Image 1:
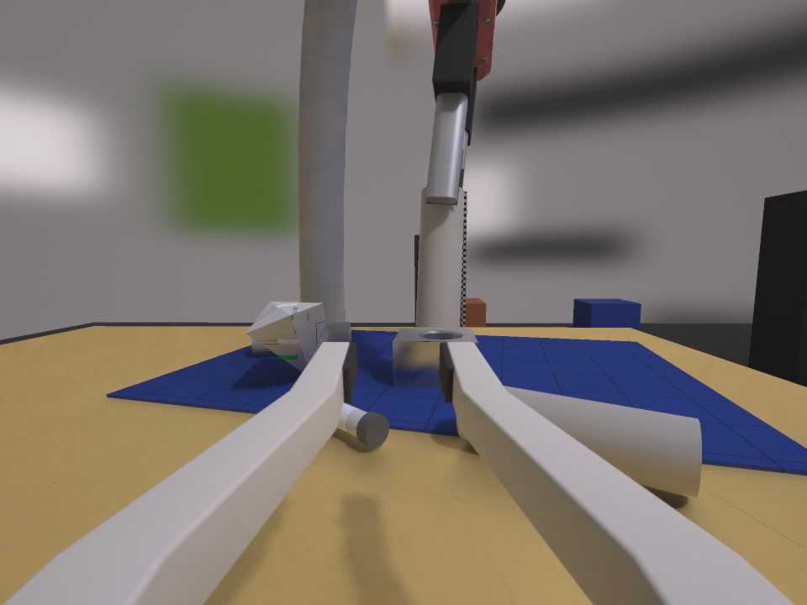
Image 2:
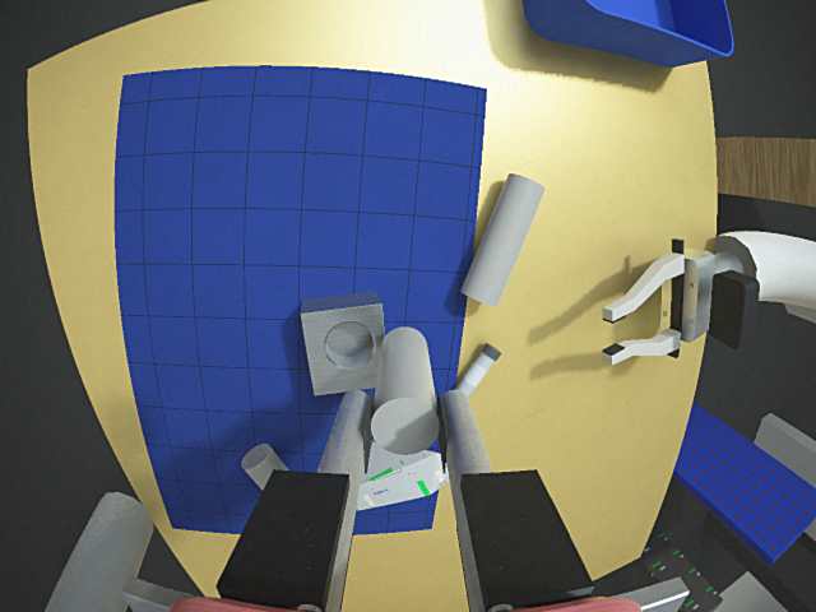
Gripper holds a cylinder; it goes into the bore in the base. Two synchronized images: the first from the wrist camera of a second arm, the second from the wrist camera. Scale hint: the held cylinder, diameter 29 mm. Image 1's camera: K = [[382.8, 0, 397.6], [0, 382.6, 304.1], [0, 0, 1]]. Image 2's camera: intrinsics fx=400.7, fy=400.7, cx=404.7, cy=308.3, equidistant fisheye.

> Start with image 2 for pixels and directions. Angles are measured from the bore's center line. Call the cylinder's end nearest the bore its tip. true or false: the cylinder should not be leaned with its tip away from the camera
true

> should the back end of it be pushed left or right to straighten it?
right

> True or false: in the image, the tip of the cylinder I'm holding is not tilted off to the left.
True

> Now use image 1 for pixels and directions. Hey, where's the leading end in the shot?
(437, 327)

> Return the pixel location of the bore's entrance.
(440, 335)

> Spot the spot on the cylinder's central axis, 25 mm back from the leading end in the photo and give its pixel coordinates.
(438, 289)

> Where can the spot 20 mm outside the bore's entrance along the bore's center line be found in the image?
(440, 308)

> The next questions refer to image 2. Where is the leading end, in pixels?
(404, 348)

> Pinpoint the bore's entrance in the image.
(349, 346)

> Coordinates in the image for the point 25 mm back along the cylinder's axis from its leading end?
(404, 364)

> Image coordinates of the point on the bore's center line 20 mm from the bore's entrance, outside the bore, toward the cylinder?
(352, 358)

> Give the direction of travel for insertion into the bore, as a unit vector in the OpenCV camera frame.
[-0.19, -0.29, 0.94]

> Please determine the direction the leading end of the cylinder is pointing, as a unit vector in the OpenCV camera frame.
[-0.01, -0.27, 0.96]

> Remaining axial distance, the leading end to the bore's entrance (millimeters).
11.8 mm

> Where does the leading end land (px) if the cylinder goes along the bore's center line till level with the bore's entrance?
(400, 341)

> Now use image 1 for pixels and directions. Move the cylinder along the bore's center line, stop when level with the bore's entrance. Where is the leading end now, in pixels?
(437, 344)

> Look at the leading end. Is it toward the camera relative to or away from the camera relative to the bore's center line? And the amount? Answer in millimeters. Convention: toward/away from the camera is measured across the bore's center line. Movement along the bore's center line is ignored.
33.5 mm toward
